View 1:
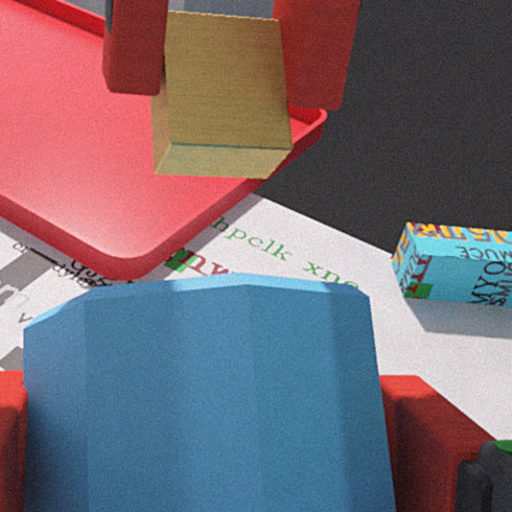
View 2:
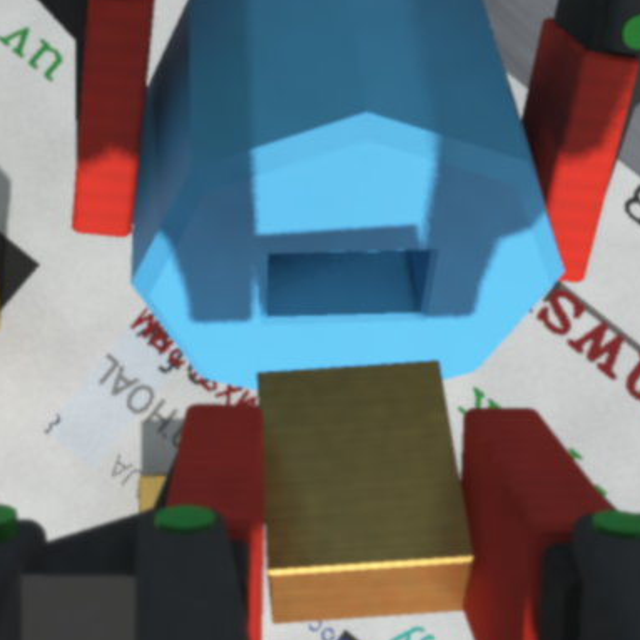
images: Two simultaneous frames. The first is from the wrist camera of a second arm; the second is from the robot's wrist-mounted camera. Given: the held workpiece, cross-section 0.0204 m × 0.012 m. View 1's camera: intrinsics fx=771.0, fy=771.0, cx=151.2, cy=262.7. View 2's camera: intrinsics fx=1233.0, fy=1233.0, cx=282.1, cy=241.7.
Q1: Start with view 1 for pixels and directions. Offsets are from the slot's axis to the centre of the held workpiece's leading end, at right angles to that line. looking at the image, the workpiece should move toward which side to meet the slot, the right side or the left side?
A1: the left side
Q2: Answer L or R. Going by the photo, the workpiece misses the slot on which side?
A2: R
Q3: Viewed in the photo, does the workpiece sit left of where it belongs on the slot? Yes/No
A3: No
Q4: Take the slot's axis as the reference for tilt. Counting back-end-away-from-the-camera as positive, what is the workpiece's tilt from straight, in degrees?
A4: 2 degrees
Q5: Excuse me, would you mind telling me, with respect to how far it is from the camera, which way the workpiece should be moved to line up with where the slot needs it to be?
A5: Farther from the camera
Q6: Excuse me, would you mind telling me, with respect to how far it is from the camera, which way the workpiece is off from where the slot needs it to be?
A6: Too near the camera
